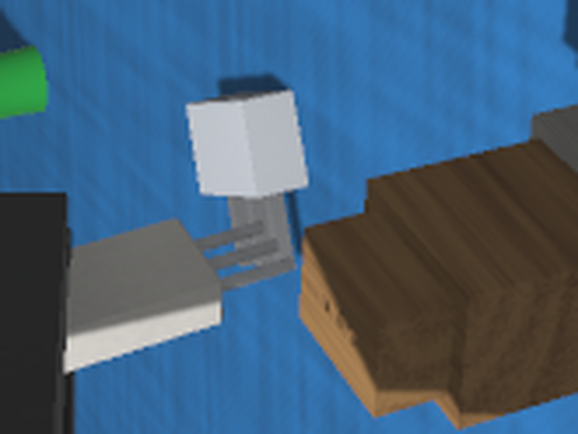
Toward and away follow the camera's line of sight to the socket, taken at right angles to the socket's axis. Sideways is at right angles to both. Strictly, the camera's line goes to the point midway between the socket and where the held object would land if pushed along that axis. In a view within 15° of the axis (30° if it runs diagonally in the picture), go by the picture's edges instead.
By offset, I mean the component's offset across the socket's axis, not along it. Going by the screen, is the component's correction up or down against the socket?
The correction is down on the screen.
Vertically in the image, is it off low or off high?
High
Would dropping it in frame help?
Yes
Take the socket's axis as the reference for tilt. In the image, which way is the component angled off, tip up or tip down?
Tip up
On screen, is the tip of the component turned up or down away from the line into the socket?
up
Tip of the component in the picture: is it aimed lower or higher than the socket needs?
higher
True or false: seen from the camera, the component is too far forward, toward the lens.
True
